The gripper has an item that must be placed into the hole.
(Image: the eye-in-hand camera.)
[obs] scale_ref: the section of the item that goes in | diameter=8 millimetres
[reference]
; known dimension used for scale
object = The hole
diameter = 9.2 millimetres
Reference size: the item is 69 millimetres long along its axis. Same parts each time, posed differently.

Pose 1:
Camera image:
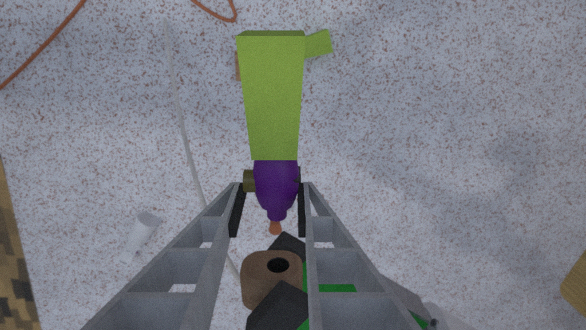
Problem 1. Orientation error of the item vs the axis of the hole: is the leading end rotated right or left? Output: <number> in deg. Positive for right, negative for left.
0

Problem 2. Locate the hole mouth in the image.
(278, 264)

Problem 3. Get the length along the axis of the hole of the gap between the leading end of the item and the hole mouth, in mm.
25.0 mm

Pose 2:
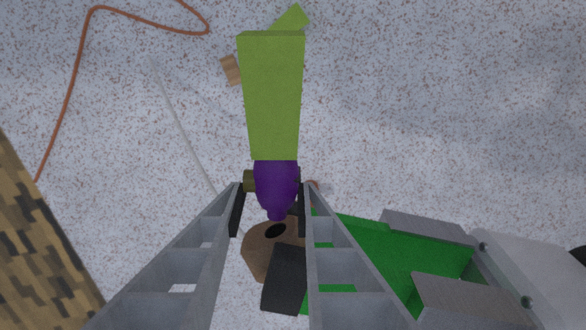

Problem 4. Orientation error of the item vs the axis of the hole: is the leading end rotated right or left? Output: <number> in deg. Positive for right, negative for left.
-20

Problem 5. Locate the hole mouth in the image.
(275, 230)

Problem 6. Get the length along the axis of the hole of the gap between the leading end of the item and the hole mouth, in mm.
6.0 mm

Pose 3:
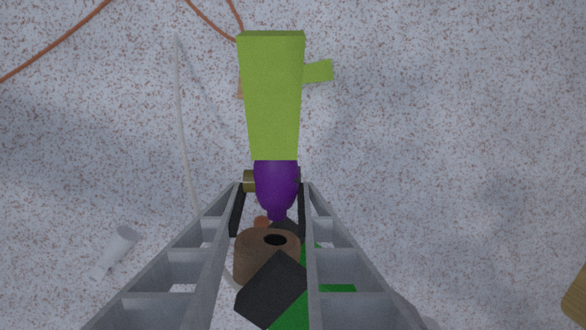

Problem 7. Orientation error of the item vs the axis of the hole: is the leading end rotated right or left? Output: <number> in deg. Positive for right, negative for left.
5

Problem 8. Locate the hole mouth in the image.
(275, 239)

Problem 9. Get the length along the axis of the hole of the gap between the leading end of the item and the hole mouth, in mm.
10.2 mm

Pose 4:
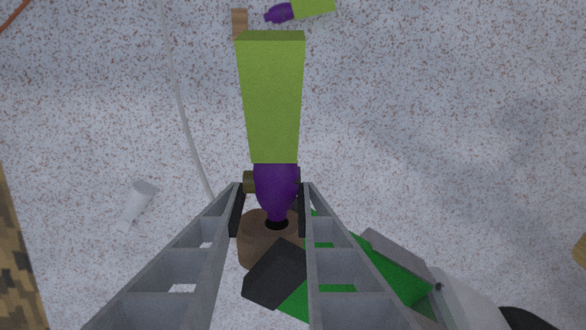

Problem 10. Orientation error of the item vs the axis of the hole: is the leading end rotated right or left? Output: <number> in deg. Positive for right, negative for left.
0

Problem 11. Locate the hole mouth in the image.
(276, 222)

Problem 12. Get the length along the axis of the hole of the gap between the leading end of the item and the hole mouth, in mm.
2.2 mm

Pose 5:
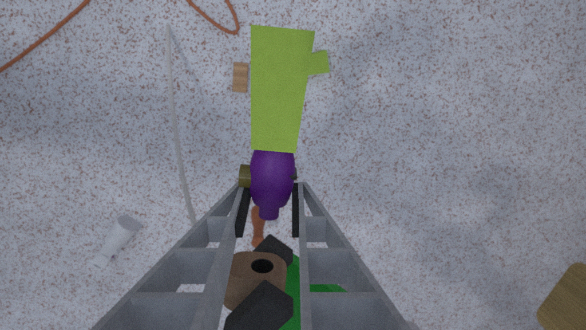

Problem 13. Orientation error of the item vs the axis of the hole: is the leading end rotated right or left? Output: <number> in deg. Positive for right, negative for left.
0

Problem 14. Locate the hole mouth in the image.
(262, 265)

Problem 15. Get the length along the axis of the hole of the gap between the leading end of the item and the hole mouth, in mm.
25.6 mm

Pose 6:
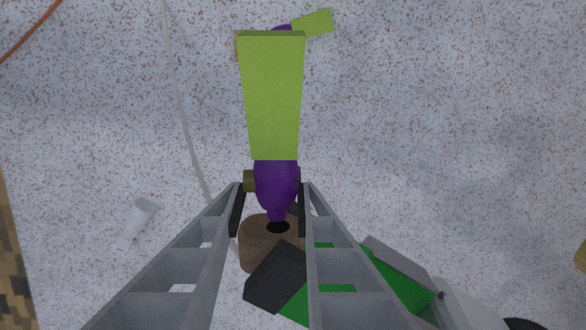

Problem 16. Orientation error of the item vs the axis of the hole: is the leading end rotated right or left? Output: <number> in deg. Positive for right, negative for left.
0

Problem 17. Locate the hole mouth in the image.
(278, 226)

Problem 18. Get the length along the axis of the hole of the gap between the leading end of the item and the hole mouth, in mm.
4.9 mm

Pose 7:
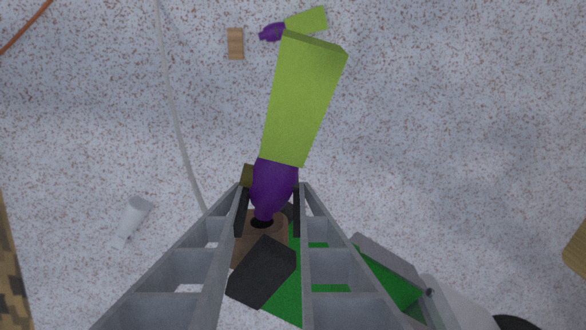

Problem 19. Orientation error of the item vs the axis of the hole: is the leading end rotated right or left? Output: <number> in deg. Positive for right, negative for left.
-16

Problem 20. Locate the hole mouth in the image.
(261, 221)

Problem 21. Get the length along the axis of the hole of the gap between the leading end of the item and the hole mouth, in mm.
3.1 mm

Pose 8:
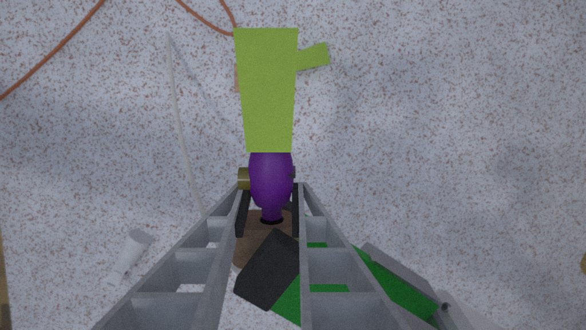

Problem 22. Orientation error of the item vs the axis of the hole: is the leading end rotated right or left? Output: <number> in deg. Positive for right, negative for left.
0

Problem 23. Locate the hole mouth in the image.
(271, 219)

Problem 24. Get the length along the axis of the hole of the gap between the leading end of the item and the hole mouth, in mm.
1.3 mm
